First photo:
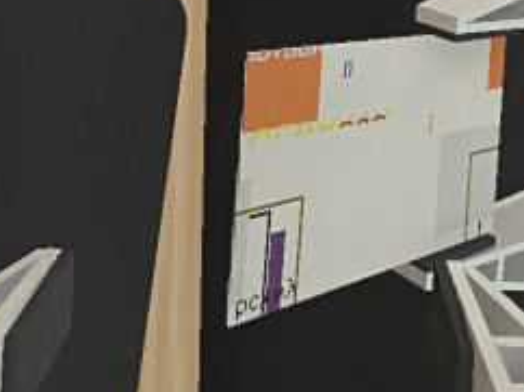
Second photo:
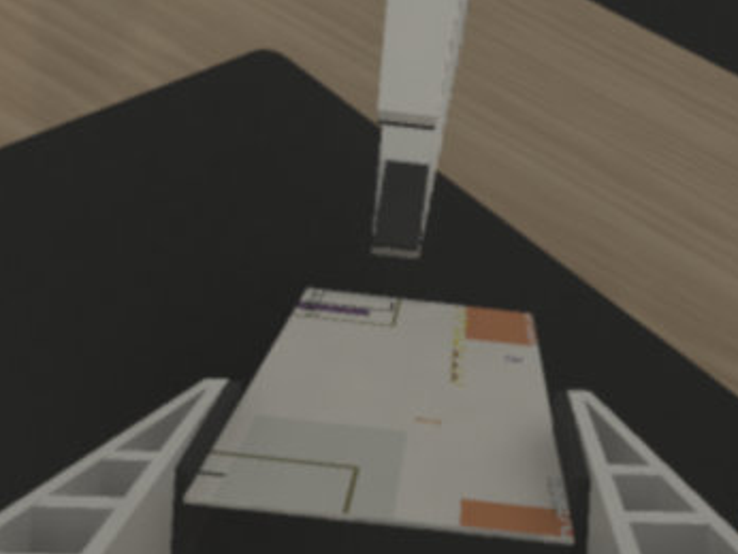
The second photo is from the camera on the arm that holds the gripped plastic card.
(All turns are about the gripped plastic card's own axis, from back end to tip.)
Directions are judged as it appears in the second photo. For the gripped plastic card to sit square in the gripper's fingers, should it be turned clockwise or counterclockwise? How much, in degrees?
Counterclockwise, 4°
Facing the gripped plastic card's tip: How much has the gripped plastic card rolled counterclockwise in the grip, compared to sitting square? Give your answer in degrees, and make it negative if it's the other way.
4
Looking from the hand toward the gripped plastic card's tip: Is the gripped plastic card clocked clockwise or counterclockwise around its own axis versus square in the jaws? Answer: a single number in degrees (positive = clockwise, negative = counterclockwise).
4
